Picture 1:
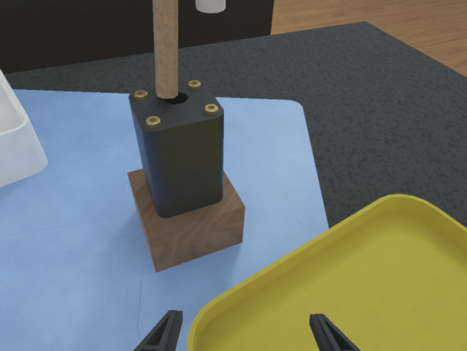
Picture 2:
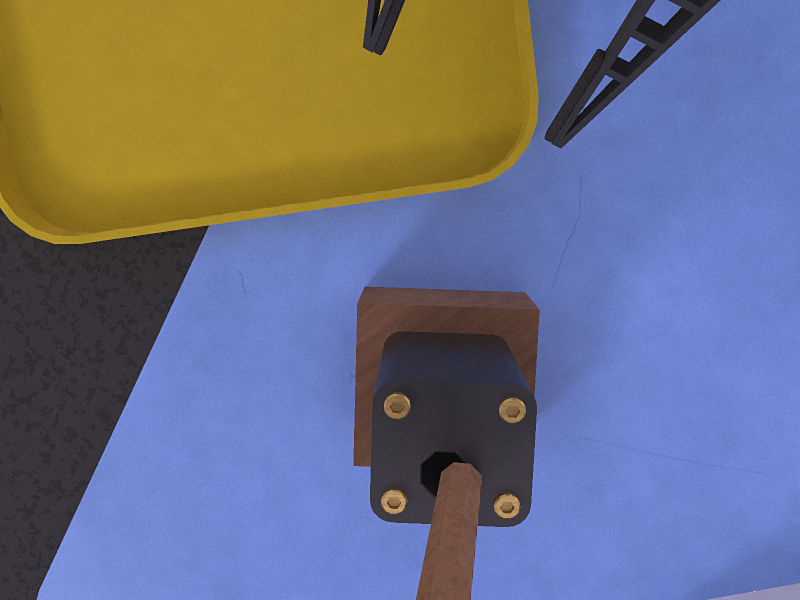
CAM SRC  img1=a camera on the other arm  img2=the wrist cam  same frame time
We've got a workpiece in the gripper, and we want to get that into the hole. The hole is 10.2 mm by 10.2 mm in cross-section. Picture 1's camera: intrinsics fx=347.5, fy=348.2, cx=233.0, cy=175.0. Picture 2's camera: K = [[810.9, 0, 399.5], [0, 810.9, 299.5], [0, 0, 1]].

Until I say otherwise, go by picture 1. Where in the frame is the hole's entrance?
[175, 97]

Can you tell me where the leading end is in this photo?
[167, 94]

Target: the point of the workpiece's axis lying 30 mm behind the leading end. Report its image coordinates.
[165, 22]

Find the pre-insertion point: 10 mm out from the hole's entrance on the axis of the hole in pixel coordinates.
[173, 77]

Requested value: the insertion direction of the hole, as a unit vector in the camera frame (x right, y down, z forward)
[-0.03, 0.72, 0.69]

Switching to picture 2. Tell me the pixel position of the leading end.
[461, 481]

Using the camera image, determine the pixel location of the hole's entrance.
[444, 474]

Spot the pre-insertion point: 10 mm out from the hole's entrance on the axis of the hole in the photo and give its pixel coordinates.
[446, 492]

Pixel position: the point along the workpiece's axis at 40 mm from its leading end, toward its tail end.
[445, 588]

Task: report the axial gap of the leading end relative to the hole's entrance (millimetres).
1.8 mm

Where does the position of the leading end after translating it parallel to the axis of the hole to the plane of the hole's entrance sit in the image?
[460, 477]

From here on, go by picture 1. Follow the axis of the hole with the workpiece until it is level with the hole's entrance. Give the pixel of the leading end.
[167, 98]

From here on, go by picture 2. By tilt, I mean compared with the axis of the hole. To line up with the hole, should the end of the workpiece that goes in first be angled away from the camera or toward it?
away

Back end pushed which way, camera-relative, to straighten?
Toward the camera.

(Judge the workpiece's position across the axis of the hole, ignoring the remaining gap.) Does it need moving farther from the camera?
No.

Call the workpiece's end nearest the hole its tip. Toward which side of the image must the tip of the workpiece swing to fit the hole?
Left

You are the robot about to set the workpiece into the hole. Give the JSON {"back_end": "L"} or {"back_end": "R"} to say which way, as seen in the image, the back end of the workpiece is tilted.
{"back_end": "L"}

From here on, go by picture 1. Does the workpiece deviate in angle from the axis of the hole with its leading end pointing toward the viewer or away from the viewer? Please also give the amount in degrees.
toward, 7 degrees
